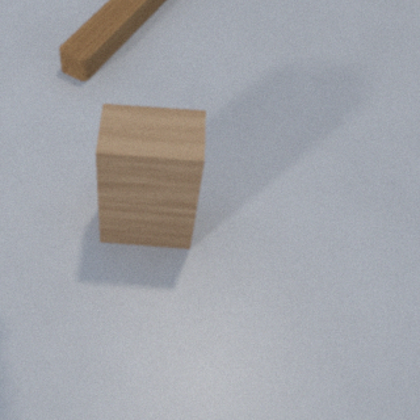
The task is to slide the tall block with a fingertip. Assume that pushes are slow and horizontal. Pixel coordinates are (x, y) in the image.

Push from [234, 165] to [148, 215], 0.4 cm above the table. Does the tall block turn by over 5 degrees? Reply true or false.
true
